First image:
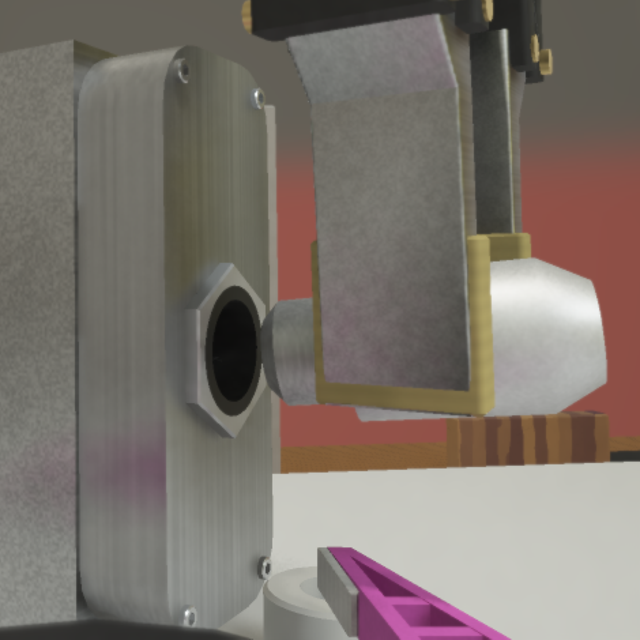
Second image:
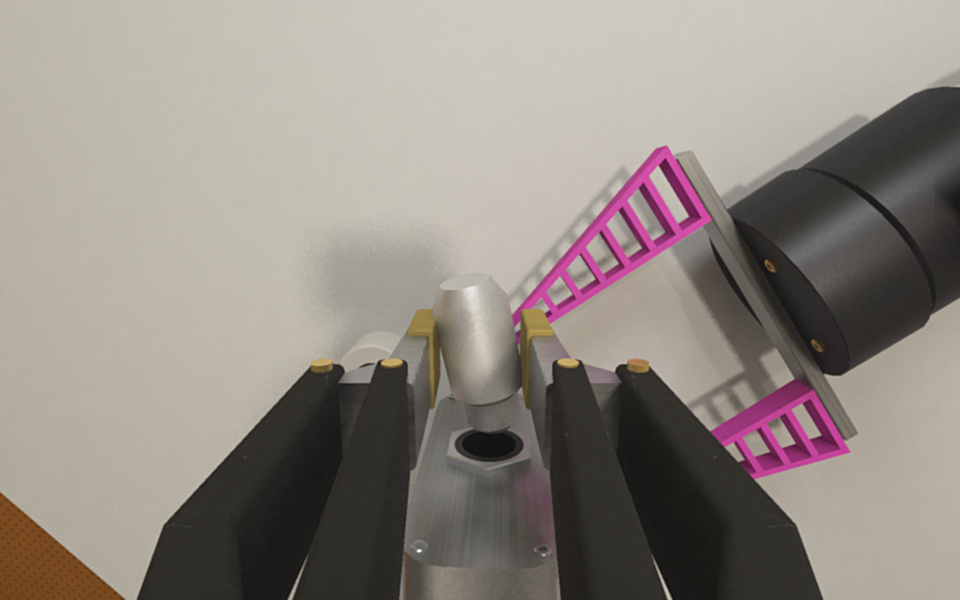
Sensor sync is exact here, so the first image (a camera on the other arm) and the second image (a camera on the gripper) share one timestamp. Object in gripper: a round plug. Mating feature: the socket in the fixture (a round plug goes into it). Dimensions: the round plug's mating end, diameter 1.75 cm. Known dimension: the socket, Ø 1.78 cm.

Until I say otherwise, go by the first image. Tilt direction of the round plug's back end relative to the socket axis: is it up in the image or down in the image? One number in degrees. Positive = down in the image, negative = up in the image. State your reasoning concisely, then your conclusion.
Leading end at (269, 353)
30 mm back along its center line: (460, 340)
If it were straight, that would be at (456, 362)
The difference has a component of 22.8 px up in the image
At about 6.6 px/mm, that's 22.8 / 6.6 = 3.5 mm
Its back end leans asin(3.5 / 30) = 7° that way, so its leading end points down in the image
Answer: -7
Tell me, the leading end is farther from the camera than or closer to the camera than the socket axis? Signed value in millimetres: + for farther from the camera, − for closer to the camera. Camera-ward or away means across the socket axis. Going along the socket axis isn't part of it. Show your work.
The first image: leading end at (269, 353), socket at (235, 350)
The second image: leading end at (496, 422), socket at (489, 443)
Let g be the gap along the axis, d the offset away from the first image's camera, and s the offset downward in the first image
s ≈ 0.3 mm
In the first image it looks 5.7 mm out along the axis: 0.9 g + 0.44 d = 5.7
In the second image it looks 2.3 mm across the axis (right is positive): -0.99 d + 0.12 s = 2.3
Solving: g = 7.5 mm, d = -2.3 mm
Answer: -2.3
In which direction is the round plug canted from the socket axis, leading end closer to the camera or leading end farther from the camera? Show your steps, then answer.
If it were straight, the round plug would be seen about 66° from end-on
It's seen about 77° from end-on
Its back end leans 77 - 66 = 11° farther from the camera, so its leading end points closer to the camera
Answer: Closer
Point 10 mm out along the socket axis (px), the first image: (289, 353)
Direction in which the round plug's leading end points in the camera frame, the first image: [-0.91, 0.12, 0.39]
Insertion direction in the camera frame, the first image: [-0.82, 0.03, 0.57]
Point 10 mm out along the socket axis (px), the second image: (489, 415)
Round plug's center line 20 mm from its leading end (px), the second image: (484, 367)
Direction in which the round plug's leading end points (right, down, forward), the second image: [0.20, 0.93, 0.31]
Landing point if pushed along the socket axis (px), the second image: (496, 443)
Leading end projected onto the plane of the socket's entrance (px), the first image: (229, 351)
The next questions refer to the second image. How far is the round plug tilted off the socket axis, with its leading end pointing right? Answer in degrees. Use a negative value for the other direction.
11
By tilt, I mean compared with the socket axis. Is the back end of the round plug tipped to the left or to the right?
left
